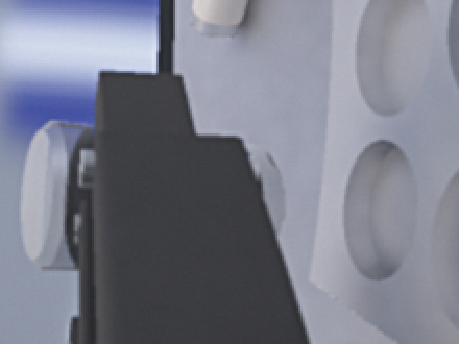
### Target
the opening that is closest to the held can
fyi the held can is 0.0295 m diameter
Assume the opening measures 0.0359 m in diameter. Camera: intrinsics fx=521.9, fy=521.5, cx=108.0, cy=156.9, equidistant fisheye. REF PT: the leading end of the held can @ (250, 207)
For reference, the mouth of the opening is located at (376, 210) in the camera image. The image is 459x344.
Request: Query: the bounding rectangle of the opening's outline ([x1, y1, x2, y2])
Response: [343, 140, 418, 280]
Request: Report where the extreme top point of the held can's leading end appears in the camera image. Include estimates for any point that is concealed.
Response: (253, 154)
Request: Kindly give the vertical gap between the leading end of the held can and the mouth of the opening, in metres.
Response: 0.0344
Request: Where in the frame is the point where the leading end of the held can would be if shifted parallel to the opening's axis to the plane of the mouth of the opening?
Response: (372, 212)
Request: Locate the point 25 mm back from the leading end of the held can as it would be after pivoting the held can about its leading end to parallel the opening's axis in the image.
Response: (146, 202)
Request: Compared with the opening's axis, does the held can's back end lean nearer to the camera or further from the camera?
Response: nearer
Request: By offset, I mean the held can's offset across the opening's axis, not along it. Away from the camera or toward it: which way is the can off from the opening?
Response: away
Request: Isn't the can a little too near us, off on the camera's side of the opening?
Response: No
